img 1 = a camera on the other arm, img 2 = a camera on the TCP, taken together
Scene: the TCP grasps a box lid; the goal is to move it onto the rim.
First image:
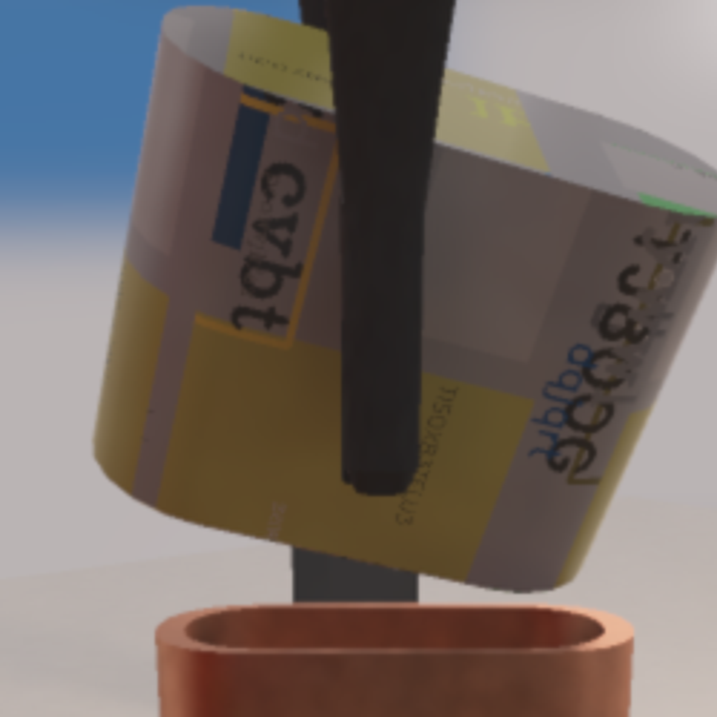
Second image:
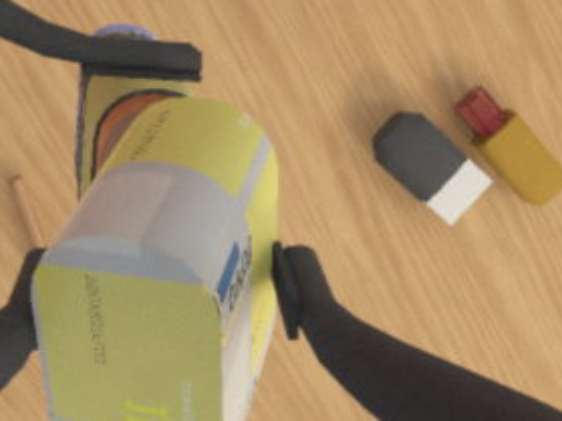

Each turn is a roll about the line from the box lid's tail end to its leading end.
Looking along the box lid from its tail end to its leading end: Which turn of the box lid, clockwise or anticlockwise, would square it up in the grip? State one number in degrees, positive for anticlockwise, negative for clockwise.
-2

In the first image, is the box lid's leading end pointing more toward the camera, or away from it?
Away

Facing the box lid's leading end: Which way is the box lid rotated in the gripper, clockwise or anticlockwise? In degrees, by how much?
2° clockwise

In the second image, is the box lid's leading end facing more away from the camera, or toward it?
Away

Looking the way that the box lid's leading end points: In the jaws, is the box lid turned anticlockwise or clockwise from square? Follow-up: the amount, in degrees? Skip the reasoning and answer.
2° anticlockwise

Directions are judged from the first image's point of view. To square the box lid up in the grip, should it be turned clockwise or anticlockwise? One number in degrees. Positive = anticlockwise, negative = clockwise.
-2
